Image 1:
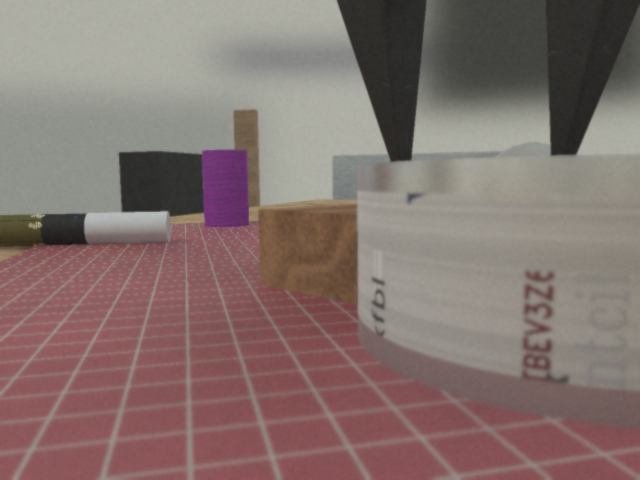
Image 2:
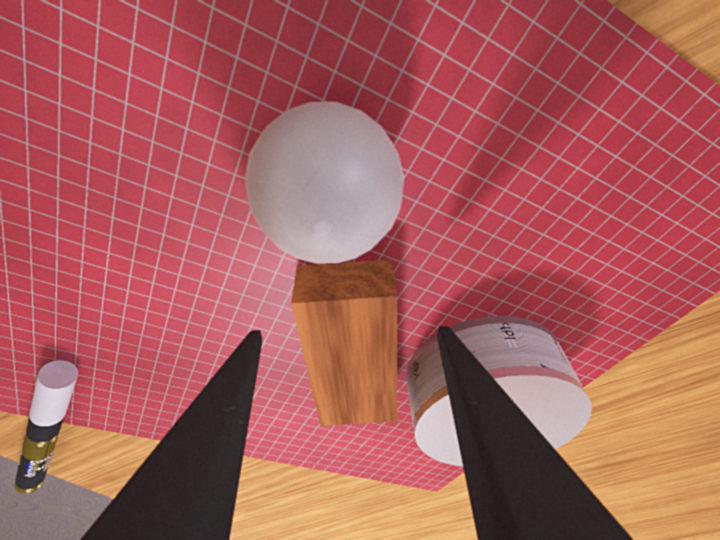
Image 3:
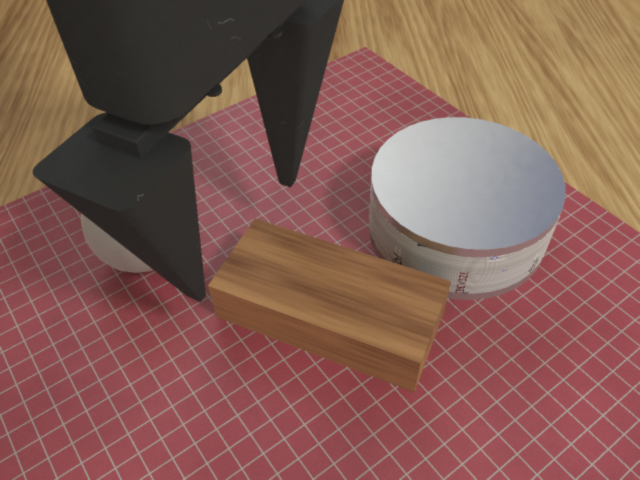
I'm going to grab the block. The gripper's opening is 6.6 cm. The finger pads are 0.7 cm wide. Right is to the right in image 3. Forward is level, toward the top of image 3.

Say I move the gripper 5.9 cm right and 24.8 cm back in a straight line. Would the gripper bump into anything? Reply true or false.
false
